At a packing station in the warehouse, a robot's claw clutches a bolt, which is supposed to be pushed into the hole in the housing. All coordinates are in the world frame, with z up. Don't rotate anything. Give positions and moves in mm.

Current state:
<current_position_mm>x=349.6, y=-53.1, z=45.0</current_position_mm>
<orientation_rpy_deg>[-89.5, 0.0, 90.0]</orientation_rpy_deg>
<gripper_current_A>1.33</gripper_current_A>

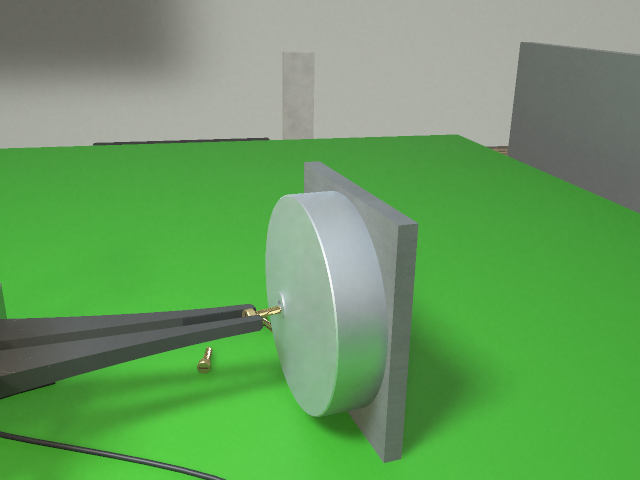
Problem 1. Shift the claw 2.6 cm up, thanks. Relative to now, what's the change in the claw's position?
x=0.0, y=0.0, z=26.0
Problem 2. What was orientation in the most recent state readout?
[-89.5, 0.0, 90.0]
